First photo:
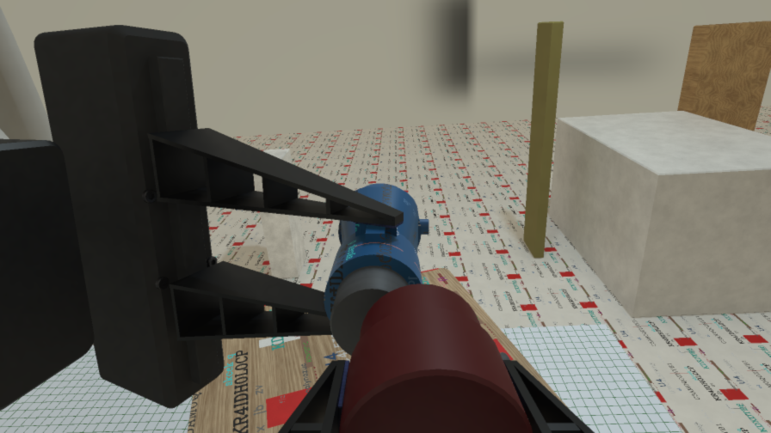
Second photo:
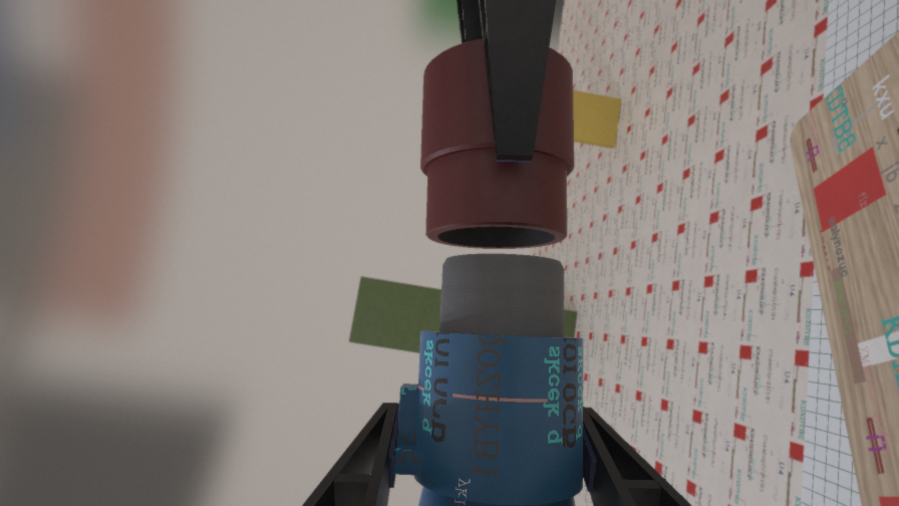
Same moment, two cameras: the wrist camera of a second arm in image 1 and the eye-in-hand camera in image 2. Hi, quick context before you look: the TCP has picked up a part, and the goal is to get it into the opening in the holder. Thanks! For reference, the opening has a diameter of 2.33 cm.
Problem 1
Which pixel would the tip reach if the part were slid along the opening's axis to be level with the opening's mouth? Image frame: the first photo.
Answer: (371, 339)

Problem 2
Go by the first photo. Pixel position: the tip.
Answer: (372, 326)

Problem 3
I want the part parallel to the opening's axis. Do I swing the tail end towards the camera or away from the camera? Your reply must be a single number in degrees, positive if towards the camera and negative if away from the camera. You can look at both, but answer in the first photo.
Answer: -1

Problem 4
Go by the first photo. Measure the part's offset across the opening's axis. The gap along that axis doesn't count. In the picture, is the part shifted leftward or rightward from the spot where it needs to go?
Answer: It's shifted leftward.

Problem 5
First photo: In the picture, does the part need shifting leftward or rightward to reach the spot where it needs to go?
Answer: It needs shifting rightward.

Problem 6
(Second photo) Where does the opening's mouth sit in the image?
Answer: (495, 238)

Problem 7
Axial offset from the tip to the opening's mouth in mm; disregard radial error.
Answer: 6.2 mm

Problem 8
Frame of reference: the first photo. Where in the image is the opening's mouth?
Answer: (420, 338)

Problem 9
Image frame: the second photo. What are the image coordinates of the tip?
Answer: (502, 261)

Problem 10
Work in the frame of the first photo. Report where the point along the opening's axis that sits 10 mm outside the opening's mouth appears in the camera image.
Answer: (417, 317)

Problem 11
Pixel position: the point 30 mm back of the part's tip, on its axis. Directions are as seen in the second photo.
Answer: (497, 441)

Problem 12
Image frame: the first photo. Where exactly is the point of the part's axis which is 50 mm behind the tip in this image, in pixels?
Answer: (378, 250)

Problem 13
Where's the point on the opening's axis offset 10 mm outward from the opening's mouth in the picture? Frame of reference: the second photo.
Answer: (495, 288)

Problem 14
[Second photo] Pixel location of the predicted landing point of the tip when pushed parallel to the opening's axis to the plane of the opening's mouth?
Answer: (503, 227)

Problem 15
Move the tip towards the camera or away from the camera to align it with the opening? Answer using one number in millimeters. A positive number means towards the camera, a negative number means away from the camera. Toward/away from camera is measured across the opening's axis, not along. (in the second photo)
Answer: -11.2

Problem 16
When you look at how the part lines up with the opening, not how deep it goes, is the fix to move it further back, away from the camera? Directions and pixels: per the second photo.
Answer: Yes
